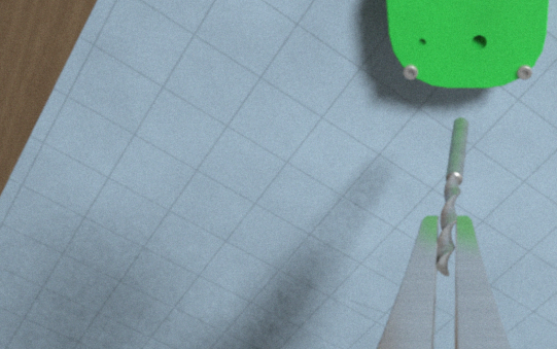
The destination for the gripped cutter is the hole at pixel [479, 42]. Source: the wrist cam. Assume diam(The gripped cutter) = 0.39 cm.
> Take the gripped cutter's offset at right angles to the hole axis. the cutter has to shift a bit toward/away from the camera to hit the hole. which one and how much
toward, 9.8 mm
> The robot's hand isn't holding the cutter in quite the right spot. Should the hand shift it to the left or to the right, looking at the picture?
It should shift it to the right.
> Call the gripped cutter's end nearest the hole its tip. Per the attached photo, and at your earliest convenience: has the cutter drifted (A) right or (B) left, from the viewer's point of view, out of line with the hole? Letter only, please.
B
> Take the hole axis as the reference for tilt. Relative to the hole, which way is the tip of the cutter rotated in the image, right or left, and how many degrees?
Right, 2.8 degrees
